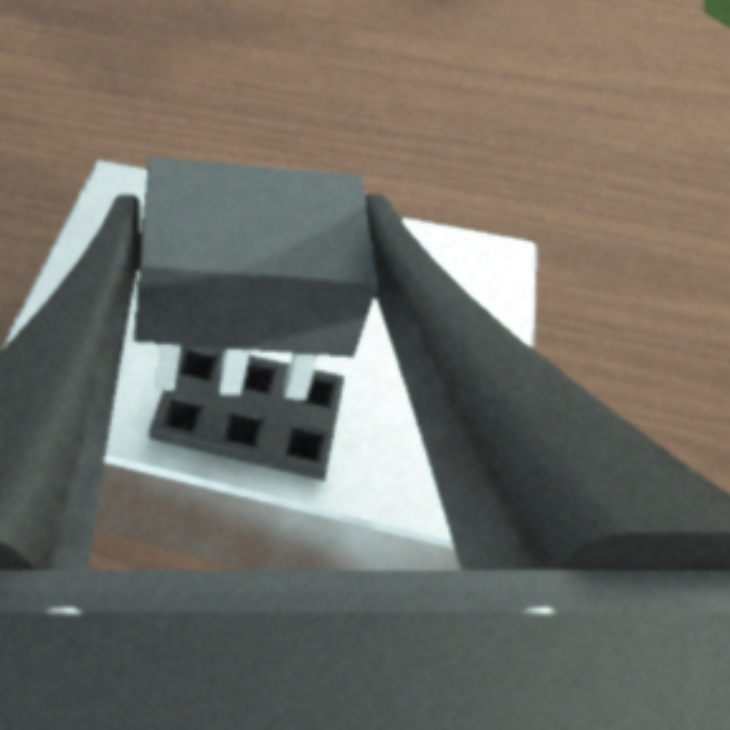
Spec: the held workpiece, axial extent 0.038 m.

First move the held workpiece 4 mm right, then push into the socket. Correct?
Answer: Not yet. Tilt the held workpiece's tail end 5.6° left, pivoting on its leading end. Turn it 14.4° clockwise, as seen from its tail end. Then make that move, and push it straight in.
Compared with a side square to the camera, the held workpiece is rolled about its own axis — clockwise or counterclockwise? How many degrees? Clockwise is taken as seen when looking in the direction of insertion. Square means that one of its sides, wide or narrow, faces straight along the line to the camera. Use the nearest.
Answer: Counterclockwise, 9.9°
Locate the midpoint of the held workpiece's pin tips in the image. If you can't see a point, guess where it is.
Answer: [229, 358]
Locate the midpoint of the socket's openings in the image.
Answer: [249, 401]
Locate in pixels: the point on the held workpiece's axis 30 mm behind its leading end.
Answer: [251, 249]
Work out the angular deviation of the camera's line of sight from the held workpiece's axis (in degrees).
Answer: 37.3°
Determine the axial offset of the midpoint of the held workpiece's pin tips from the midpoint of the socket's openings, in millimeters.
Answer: 12 mm
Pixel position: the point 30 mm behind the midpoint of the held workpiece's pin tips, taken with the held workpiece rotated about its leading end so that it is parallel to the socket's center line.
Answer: [233, 250]
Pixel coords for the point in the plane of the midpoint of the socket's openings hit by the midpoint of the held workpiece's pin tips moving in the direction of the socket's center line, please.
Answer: [228, 396]
